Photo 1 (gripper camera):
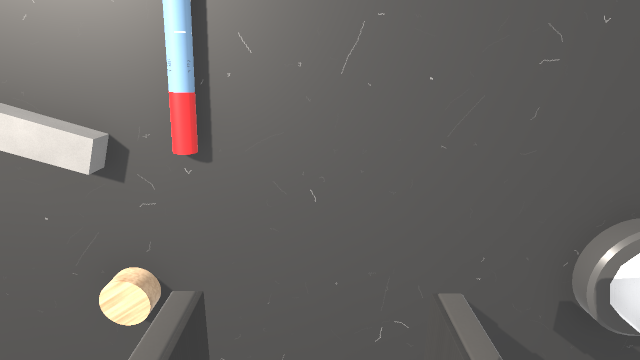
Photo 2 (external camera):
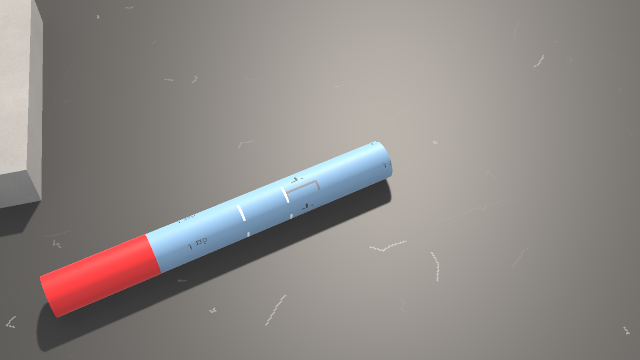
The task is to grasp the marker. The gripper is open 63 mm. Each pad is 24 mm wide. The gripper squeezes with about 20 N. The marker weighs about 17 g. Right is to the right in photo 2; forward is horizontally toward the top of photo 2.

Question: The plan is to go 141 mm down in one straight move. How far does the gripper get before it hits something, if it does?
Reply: All the way
